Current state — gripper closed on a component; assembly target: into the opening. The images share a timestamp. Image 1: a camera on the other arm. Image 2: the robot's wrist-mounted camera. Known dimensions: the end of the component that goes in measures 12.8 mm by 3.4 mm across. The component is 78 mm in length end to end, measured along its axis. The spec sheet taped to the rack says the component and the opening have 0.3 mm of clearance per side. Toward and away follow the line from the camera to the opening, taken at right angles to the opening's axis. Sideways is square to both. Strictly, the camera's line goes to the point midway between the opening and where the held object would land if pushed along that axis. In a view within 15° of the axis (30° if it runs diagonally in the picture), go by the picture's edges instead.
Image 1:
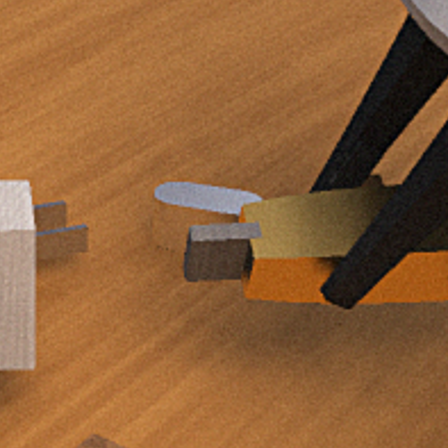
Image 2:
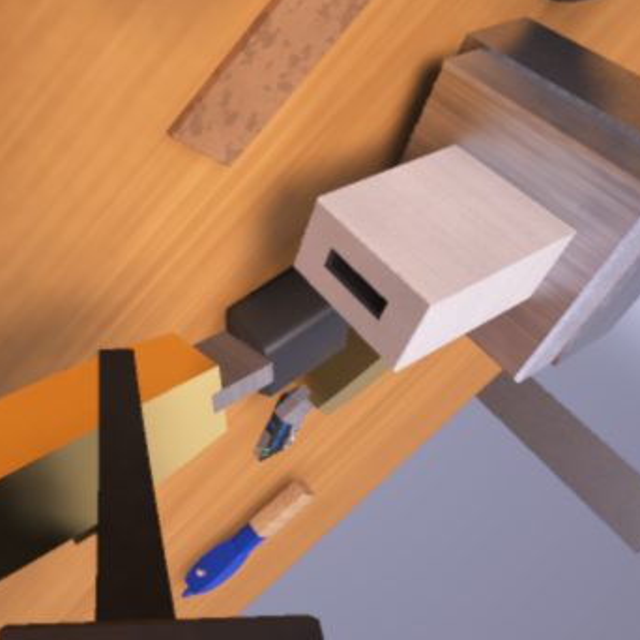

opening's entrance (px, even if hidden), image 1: [32, 273]
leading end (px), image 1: [187, 254]
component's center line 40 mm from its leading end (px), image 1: [409, 243]
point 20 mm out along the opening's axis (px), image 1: [141, 271]
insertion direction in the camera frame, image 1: [-1.00, 0.02, 0.05]
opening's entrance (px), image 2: [354, 283]
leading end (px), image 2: [248, 354]
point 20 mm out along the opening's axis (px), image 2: [272, 321]
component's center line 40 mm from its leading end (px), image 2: [33, 466]
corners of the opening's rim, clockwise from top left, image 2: [332, 252], [384, 301], [377, 315], [327, 266]
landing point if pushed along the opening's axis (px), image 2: [367, 296]
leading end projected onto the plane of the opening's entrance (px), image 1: [32, 257]
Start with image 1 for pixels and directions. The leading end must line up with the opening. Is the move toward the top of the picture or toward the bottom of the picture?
down
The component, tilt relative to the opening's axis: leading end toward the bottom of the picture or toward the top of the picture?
down
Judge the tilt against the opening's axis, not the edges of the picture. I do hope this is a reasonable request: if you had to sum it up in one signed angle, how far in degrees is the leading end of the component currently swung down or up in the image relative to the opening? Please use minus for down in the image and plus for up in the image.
-1.7°
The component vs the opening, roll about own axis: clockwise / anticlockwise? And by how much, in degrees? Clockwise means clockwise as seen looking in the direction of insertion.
anticlockwise, 25.0°
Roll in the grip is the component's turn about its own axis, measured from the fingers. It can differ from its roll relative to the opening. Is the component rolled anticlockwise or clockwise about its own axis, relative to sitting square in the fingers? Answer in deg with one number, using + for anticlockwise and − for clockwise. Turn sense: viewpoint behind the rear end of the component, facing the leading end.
19.3
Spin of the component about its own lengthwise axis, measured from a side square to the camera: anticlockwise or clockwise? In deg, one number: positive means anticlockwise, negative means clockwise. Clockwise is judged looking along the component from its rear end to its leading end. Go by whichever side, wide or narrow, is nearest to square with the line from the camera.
-35.4
